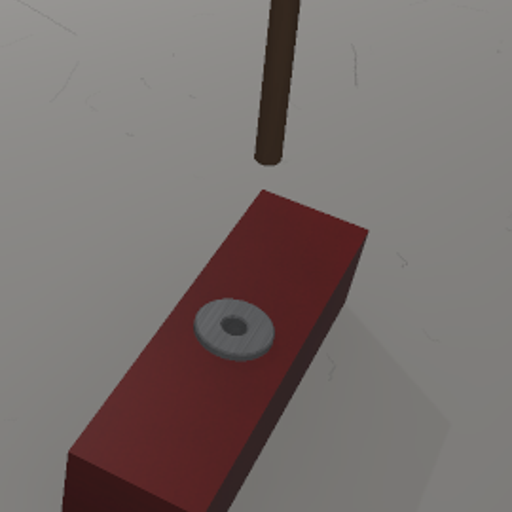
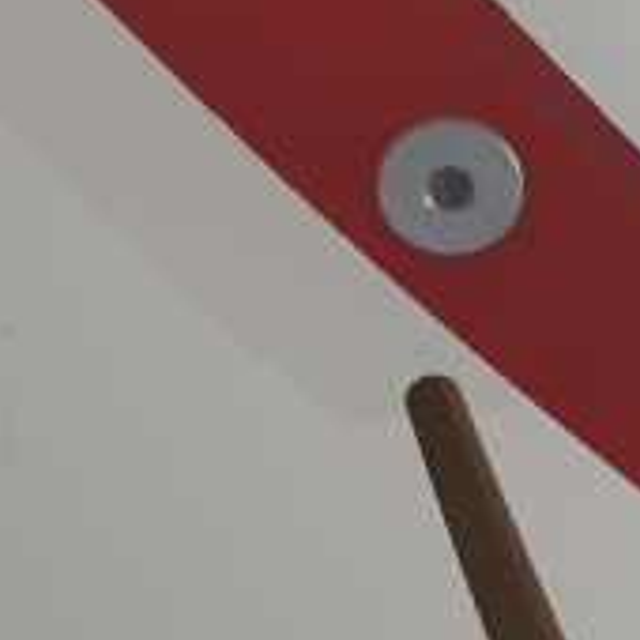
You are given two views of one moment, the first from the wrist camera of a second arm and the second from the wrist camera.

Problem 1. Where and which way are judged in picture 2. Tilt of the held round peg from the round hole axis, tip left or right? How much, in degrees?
left, 11.7 degrees

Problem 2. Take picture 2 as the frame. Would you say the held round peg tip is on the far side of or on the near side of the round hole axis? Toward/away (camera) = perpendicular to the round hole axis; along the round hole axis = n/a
near side

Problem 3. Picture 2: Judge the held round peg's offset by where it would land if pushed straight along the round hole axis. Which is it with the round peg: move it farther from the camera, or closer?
Move it farther from the camera, 2.5 mm.

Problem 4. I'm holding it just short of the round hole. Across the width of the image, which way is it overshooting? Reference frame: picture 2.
To the left.
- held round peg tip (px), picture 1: [267, 161]
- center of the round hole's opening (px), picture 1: [235, 325]
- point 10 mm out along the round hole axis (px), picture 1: [243, 291]
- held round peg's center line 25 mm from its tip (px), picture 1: [282, 29]
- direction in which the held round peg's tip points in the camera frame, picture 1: [-0.01, 0.86, 0.51]
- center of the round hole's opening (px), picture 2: [450, 190]
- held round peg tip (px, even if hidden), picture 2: [431, 394]
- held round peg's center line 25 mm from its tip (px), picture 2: [503, 584]
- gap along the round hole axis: 44.6 mm
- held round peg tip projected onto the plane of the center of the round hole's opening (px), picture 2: [437, 170]
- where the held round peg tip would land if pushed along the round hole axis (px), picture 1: [226, 332]

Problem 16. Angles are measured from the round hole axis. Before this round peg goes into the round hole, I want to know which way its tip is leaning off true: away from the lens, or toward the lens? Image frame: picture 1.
Toward the lens
